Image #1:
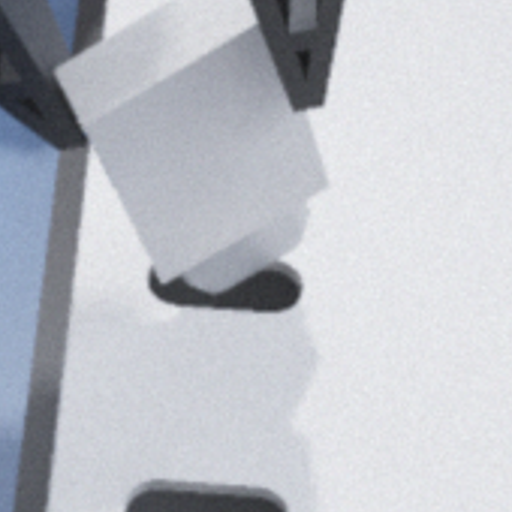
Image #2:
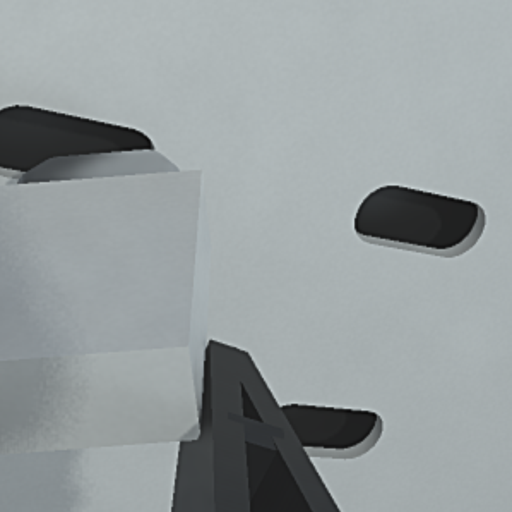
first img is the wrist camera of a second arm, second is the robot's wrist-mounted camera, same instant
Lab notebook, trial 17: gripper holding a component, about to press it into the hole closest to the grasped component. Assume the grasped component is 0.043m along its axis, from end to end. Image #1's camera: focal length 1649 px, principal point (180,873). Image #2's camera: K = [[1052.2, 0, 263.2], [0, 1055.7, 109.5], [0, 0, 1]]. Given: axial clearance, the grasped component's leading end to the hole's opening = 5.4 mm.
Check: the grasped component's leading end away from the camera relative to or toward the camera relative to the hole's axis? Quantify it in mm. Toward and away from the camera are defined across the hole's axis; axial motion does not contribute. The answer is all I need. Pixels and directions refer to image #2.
away, 1.7 mm
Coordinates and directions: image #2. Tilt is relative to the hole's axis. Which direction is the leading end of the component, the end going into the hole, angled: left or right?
right
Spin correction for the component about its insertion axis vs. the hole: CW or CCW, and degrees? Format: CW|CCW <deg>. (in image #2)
CW 27
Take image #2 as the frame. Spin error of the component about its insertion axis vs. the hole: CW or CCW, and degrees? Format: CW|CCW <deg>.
CCW 27
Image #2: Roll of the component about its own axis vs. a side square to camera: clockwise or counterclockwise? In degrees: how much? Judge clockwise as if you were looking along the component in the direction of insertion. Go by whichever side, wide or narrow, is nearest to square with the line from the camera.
counterclockwise, 21°
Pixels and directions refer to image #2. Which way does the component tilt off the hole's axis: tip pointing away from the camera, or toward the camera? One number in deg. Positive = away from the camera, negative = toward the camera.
7
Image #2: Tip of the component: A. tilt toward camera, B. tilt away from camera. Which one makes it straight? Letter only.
A
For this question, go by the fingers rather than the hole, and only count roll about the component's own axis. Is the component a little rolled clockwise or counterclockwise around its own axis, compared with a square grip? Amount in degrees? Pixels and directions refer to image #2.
counterclockwise, 27°
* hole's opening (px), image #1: (225,282)
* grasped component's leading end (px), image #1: (250,256)
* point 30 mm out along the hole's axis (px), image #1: (235,127)
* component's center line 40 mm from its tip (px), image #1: (169,59)
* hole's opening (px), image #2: (69,152)
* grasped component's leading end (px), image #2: (104,174)
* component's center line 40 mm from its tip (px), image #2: (51,383)
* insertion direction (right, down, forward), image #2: [-0.33, -0.42, 0.84]
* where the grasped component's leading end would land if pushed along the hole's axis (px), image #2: (95,154)
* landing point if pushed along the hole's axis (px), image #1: (248,281)
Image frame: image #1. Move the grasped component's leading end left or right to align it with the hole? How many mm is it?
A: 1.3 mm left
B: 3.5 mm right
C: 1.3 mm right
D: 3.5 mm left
D
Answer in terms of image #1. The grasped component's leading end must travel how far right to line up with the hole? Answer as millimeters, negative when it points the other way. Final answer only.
-3.5
